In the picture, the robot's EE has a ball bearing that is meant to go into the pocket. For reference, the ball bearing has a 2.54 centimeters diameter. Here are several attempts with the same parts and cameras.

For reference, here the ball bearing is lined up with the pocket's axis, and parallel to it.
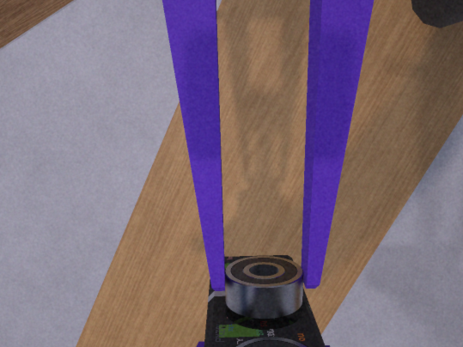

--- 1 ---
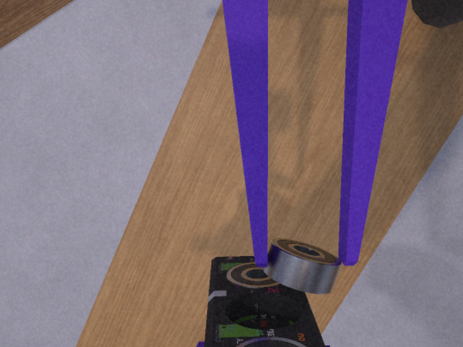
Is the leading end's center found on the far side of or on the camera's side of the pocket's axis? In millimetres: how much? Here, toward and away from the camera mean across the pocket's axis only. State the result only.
far side, 13 mm
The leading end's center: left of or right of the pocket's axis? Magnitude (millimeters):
right, 11 mm

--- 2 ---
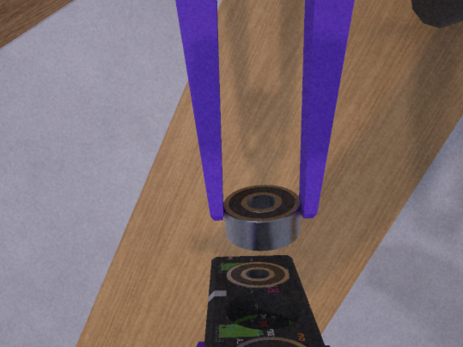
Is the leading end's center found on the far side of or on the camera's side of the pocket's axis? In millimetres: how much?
far side, 12 mm
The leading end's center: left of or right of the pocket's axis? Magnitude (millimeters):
0 mm

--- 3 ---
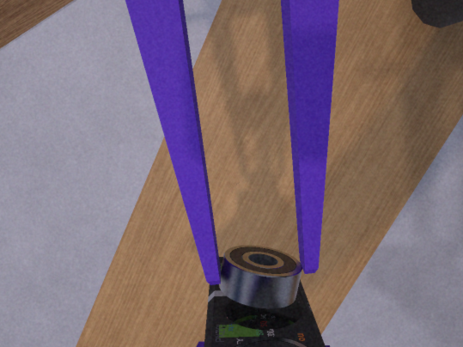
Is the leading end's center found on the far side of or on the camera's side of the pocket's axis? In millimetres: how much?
camera's side, 1 mm
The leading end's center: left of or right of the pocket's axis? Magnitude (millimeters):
left, 2 mm
